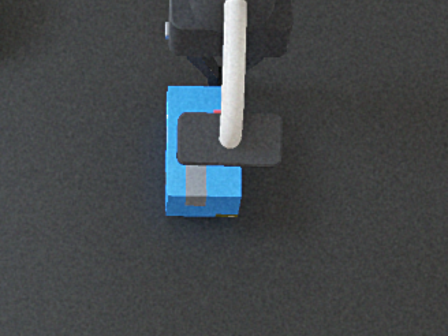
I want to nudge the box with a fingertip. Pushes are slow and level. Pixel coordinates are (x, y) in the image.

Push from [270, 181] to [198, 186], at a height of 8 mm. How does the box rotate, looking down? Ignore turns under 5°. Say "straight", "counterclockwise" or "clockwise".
clockwise

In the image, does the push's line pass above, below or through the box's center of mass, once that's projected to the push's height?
Below it
